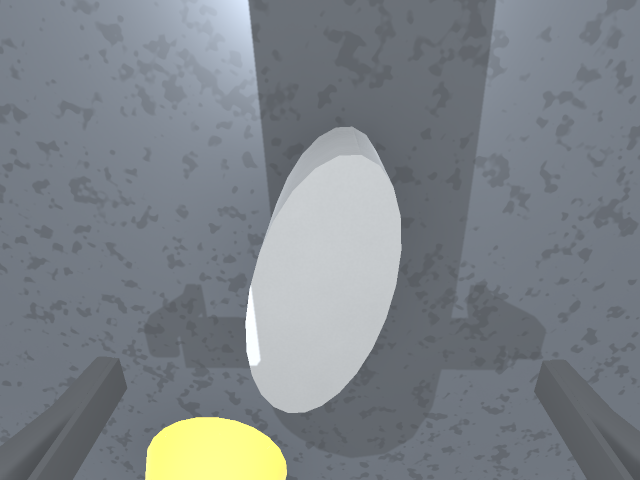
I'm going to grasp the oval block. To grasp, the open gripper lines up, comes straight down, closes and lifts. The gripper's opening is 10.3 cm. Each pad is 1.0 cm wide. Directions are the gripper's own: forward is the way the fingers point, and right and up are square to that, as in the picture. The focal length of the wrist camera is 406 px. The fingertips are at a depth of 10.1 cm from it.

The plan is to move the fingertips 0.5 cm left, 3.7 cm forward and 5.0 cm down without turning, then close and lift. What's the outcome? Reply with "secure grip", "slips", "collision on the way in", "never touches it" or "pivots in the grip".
never touches it

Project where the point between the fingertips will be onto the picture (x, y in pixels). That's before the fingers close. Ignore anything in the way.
[315, 405]

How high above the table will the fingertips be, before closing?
2.4 cm
